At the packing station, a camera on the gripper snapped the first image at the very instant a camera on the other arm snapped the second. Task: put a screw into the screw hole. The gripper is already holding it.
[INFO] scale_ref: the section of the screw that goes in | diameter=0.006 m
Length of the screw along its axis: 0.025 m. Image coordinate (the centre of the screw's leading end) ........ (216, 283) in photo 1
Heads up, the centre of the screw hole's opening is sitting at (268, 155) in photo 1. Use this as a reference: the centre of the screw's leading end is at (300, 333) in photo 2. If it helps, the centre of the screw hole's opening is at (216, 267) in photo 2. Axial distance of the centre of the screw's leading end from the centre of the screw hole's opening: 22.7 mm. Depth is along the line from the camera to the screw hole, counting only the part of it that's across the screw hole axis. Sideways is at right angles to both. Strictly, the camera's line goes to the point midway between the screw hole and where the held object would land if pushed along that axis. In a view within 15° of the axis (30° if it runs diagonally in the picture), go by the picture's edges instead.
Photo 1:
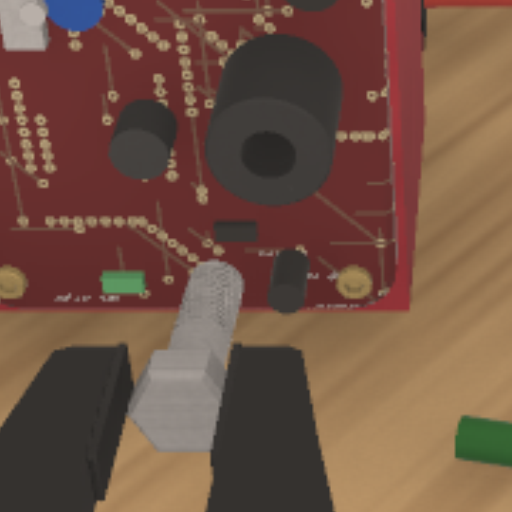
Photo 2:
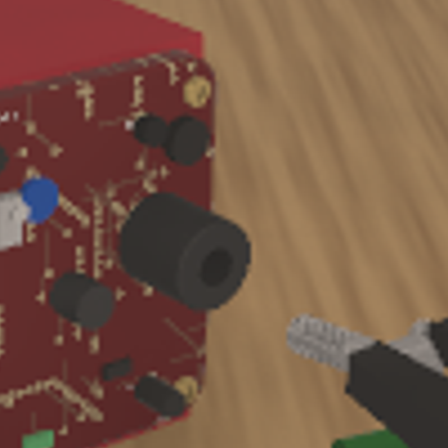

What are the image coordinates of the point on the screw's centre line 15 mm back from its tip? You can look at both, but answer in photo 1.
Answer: (195, 360)
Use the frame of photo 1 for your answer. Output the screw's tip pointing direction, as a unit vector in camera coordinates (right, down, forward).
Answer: [0.00, -0.51, 0.86]
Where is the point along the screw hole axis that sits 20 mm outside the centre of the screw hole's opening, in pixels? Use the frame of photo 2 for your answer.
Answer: (303, 312)
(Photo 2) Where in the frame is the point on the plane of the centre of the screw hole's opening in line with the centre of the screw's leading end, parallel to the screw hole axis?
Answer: (200, 281)
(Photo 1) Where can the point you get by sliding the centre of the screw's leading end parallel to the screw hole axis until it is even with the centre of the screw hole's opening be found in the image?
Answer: (242, 165)
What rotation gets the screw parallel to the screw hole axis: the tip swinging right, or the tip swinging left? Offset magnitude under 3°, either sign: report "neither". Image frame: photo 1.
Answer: neither
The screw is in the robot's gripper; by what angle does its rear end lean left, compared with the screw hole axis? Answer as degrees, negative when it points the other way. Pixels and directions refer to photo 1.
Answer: 1
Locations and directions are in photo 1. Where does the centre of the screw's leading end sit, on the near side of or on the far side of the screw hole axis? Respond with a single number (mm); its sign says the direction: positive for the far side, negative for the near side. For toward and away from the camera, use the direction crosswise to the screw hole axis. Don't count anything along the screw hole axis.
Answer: 2
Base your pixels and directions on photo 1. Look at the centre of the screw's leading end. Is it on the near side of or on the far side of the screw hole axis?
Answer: far side
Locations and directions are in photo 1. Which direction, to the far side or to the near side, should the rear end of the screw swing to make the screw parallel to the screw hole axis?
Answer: far side
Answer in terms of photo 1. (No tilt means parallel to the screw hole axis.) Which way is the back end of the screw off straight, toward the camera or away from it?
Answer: Toward the camera, by 6°.
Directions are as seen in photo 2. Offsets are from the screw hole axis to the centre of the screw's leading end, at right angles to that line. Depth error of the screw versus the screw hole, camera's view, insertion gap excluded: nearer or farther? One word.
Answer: nearer
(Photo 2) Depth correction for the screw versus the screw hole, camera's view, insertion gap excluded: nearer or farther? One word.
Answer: farther
